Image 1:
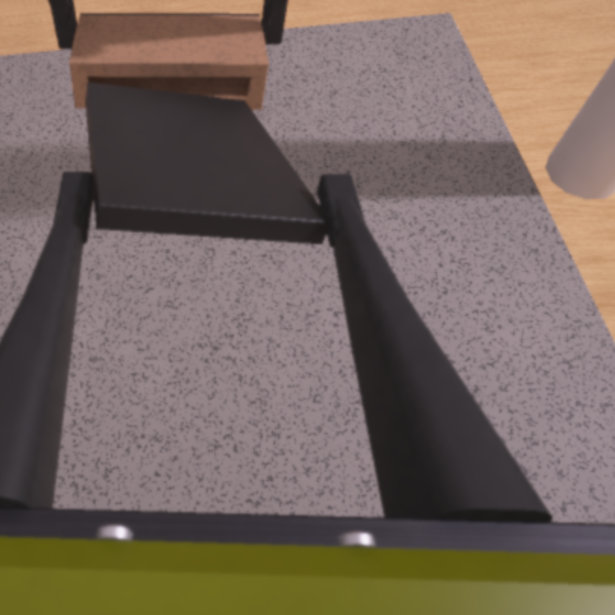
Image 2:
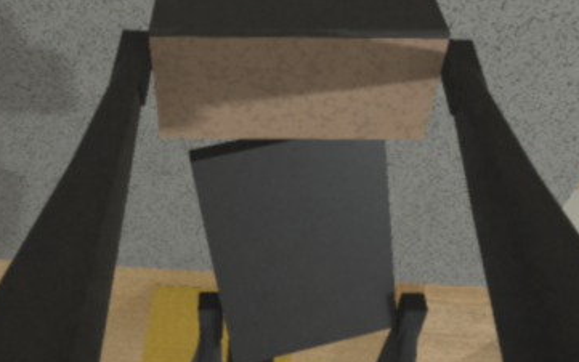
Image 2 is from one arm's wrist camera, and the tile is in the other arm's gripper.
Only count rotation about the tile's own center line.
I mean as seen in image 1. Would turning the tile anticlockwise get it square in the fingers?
yes
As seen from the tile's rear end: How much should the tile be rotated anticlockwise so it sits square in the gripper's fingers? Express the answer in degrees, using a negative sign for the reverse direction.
10
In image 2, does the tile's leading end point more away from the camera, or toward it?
toward
